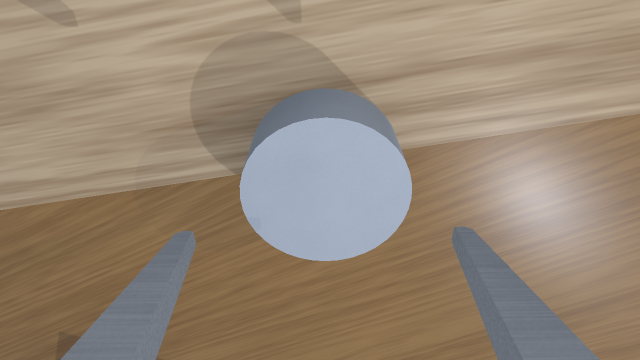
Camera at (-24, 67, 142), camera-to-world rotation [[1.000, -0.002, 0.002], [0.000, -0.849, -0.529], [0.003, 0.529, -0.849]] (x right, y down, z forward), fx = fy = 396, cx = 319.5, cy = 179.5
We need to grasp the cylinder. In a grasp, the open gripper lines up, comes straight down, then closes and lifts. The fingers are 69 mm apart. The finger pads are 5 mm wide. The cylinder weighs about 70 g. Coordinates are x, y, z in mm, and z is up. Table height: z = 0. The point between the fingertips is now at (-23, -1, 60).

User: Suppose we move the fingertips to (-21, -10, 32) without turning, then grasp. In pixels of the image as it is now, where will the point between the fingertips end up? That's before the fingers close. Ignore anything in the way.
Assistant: (327, 200)

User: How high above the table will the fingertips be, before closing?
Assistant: 32 mm

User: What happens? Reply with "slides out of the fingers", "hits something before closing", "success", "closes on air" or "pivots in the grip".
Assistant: closes on air
